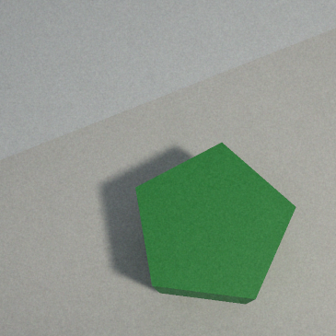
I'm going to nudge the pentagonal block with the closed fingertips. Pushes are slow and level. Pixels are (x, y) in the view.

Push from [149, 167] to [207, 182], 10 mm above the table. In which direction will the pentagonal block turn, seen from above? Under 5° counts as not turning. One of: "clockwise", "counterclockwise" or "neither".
clockwise
